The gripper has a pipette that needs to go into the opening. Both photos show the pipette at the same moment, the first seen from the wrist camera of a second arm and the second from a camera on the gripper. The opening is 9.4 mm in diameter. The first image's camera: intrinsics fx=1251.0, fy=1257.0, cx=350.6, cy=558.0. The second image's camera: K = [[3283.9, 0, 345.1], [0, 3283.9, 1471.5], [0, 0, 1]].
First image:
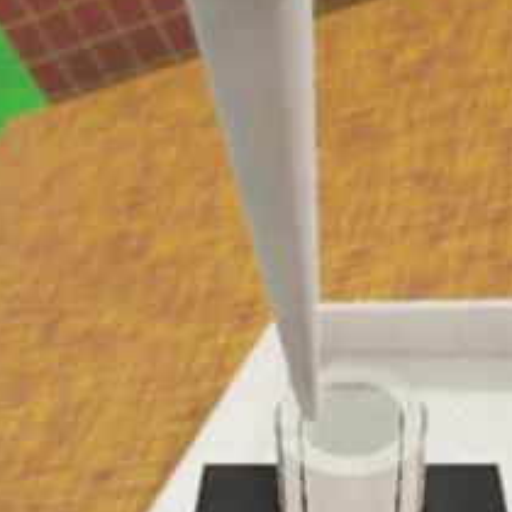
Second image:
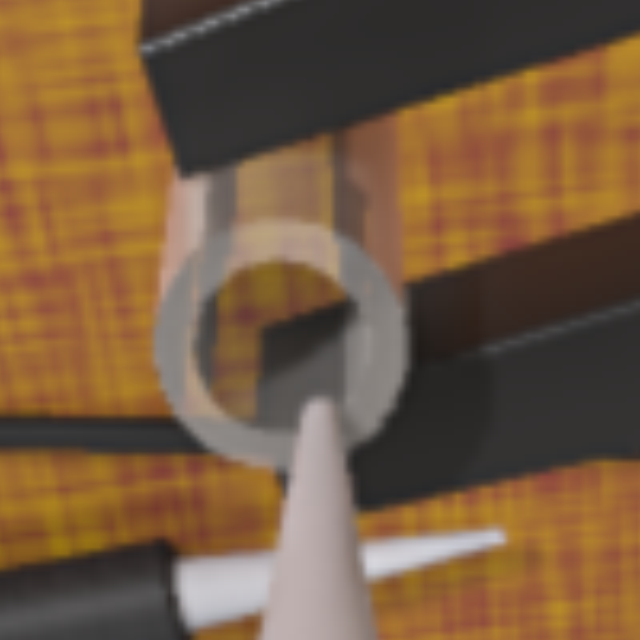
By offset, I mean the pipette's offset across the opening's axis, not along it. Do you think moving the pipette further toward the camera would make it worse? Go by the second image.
No
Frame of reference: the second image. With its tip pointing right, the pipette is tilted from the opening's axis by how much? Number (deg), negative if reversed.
0
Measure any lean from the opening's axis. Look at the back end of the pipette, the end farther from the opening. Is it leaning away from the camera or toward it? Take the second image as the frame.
Away
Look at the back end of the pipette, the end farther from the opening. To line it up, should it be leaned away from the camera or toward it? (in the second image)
Toward it
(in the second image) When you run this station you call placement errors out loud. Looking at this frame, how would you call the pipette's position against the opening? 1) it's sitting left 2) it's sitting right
2
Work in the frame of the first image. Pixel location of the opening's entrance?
(351, 418)
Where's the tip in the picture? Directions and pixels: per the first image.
(310, 414)
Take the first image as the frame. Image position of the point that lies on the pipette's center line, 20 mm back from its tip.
(281, 217)
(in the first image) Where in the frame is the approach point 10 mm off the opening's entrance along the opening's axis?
(351, 330)
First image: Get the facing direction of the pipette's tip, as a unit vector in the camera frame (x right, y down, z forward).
[0.08, 0.64, 0.76]
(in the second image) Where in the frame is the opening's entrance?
(280, 348)
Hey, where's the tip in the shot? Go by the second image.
(319, 414)
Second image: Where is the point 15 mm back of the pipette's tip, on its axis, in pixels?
(319, 556)
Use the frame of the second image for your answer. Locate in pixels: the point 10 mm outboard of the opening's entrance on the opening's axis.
(278, 422)
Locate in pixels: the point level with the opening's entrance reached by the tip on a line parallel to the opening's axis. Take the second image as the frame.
(319, 403)
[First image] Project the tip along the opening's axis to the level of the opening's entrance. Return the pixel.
(310, 427)
